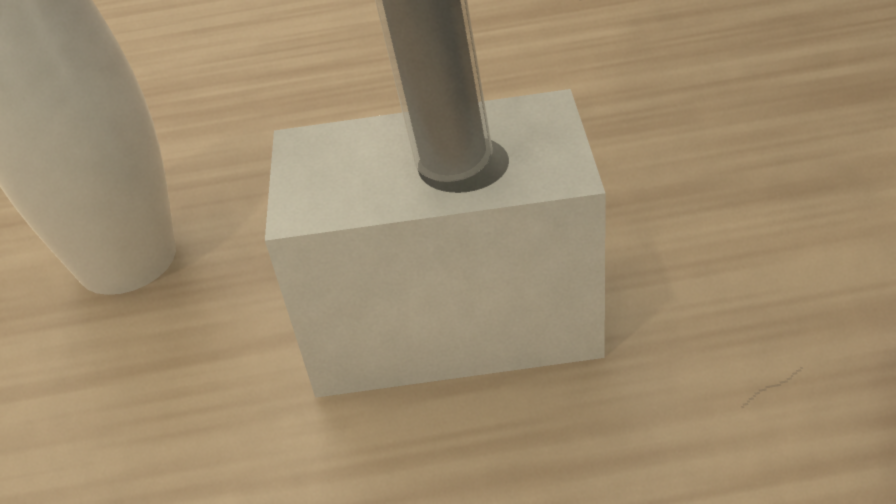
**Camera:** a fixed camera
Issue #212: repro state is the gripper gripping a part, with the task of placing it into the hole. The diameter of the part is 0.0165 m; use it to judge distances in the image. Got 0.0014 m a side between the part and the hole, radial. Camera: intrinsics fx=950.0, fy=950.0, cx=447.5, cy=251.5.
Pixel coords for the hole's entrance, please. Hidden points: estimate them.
[463, 163]

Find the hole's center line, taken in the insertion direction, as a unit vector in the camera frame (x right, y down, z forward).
[0.11, 0.73, 0.68]

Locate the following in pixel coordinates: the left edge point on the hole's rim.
[417, 169]

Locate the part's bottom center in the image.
[454, 158]

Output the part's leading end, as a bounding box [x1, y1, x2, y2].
[419, 136, 489, 181]

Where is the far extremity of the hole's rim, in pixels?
[459, 136]

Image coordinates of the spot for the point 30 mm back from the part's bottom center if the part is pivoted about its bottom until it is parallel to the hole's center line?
[437, 31]

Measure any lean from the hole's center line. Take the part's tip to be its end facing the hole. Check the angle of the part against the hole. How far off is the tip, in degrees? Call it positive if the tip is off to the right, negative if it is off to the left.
+3°

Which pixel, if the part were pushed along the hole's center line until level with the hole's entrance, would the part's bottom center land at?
[454, 165]

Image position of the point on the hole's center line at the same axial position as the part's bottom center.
[462, 157]
